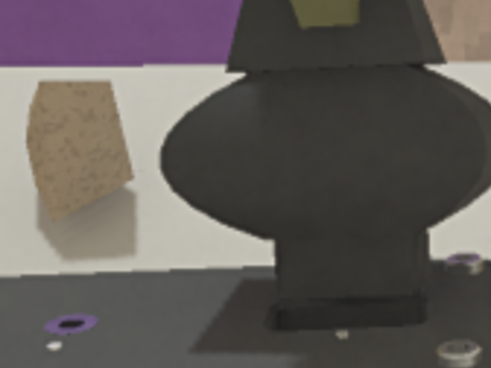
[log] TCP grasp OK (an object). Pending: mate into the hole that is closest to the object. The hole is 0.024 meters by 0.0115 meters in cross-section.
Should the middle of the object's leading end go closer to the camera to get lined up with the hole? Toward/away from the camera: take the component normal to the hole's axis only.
Yes
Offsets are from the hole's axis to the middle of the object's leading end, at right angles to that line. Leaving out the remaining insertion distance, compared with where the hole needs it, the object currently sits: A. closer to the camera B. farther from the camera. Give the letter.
B
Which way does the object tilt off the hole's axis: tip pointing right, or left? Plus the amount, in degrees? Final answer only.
1° left
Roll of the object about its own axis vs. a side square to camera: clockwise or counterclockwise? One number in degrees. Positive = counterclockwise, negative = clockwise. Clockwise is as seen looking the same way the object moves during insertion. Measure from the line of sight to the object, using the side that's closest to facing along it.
-15
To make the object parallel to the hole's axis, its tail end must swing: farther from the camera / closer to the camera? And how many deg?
14° closer
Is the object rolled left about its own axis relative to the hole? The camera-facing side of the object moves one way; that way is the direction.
Yes
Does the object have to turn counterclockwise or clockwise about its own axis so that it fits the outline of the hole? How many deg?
8° counterclockwise
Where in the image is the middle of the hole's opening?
[348, 312]
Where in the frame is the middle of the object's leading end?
[355, 292]
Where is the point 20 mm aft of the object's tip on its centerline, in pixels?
[346, 168]
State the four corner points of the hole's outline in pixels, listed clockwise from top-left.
[277, 302], [425, 296], [421, 323], [267, 329]
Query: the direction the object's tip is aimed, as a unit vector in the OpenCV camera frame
[0.05, 0.99, 0.14]
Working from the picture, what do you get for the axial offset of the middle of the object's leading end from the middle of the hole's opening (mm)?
2.2
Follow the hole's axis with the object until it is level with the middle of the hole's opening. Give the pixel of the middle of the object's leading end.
[357, 305]
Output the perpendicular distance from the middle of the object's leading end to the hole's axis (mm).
3.2
